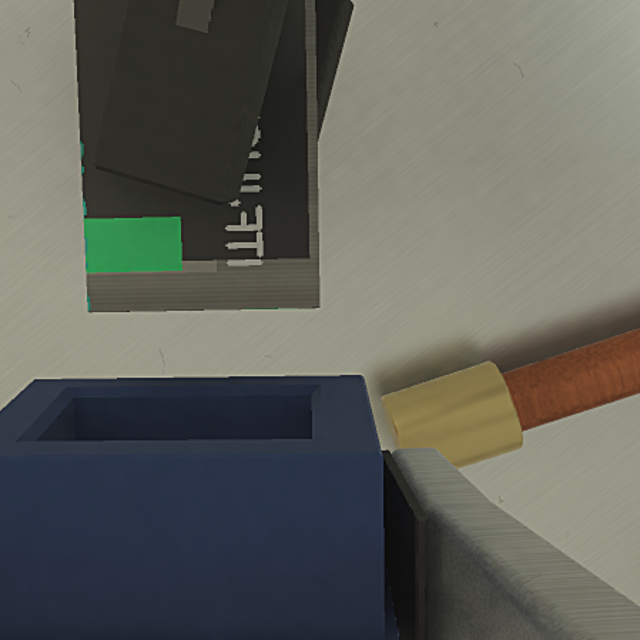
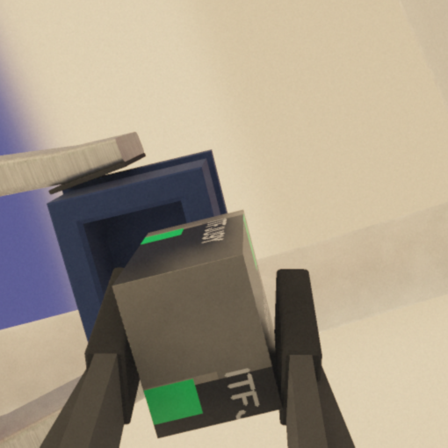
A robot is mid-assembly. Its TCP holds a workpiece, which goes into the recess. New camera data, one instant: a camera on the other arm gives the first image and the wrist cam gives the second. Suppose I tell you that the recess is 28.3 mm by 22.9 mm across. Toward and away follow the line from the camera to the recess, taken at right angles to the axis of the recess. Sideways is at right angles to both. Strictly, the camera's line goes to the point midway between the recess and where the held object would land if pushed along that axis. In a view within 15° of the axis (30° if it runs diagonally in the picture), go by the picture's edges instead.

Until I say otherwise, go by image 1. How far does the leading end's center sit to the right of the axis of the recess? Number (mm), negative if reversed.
+3.6
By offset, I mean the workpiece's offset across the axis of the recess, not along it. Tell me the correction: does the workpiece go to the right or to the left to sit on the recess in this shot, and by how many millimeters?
To the left, 3.6 millimeters
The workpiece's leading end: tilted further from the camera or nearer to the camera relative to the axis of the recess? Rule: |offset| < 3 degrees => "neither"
neither
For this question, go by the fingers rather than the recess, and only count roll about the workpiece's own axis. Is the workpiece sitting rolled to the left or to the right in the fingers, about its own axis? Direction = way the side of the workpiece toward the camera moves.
Right
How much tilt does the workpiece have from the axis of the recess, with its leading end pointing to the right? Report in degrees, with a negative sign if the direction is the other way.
0
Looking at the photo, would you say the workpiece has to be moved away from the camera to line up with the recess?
No
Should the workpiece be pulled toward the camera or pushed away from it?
pulled
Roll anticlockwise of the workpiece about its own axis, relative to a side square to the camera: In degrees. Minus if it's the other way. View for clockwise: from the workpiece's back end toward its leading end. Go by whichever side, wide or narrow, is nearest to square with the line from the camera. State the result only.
-4
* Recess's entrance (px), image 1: (181, 410)
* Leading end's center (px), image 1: (209, 297)
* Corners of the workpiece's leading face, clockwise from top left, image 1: (87, 312), (114, 288), (316, 284), (320, 308)
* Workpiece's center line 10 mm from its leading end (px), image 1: (206, 214)
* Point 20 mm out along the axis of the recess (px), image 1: (174, 226)
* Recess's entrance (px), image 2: (147, 272)
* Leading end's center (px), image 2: (211, 279)
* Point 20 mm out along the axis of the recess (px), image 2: (132, 300)
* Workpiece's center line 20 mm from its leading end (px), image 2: (206, 310)
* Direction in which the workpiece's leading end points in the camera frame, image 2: [-0.01, -0.17, 0.99]
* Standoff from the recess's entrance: 10.2 mm
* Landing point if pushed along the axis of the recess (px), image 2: (213, 266)
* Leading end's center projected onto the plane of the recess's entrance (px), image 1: (211, 380)
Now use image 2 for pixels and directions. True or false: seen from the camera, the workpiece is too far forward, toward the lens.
True
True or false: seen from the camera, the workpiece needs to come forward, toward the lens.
False
